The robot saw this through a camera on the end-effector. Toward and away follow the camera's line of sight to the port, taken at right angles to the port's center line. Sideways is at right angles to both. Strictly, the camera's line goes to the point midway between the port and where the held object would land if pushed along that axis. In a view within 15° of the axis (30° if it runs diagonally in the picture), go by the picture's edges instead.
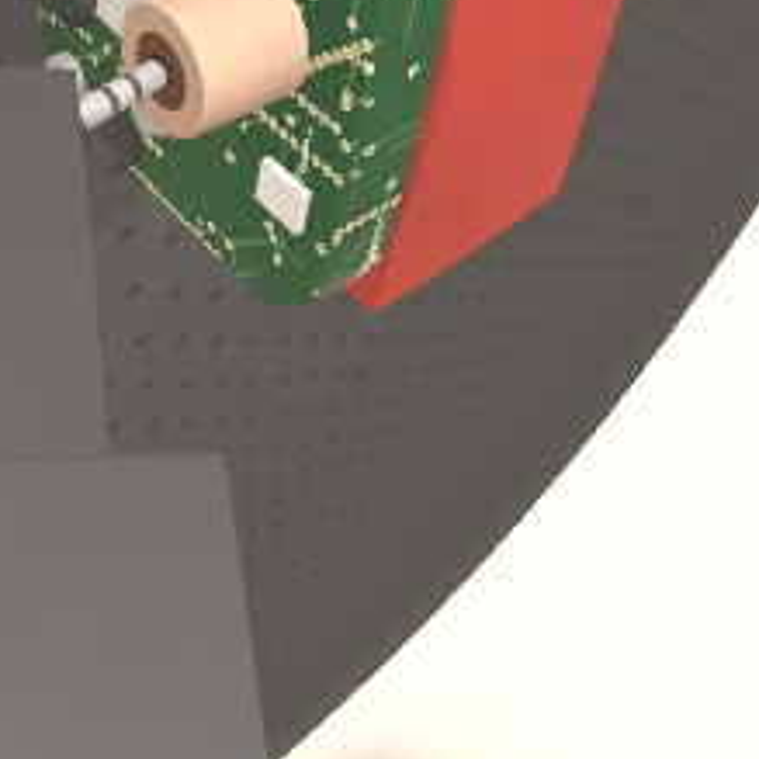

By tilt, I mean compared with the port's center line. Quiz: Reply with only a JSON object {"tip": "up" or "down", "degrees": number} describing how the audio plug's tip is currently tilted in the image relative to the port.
{"tip": "up", "degrees": 7}
